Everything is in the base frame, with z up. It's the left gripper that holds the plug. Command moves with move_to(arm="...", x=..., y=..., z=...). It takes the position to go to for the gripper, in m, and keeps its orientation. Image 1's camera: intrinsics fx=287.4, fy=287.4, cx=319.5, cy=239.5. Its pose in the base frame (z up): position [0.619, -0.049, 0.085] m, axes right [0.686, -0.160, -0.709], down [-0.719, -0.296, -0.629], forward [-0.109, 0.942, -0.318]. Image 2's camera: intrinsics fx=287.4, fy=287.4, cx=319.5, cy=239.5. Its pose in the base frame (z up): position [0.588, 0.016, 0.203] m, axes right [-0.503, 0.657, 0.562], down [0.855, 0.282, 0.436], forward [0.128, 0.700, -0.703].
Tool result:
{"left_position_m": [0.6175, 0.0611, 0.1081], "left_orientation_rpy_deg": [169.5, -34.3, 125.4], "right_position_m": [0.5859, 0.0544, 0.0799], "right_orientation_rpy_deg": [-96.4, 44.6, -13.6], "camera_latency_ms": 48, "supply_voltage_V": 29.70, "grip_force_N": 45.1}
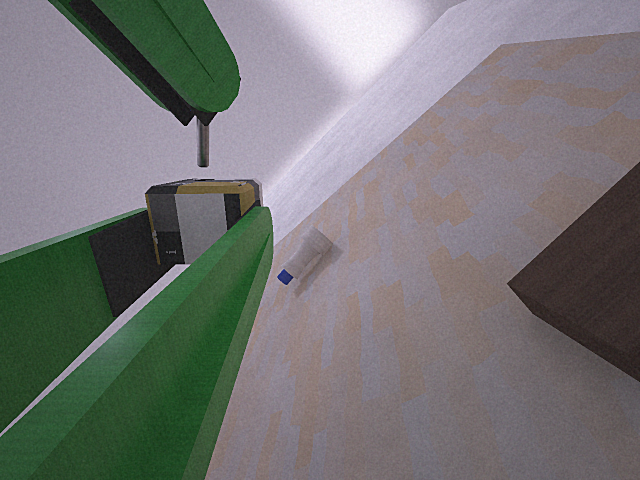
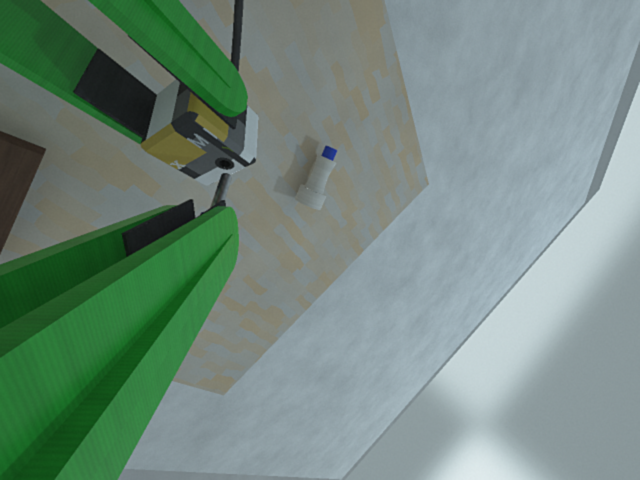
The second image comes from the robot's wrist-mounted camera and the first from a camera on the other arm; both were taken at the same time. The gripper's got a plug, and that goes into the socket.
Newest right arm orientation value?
[-96.4, 44.6, -13.6]
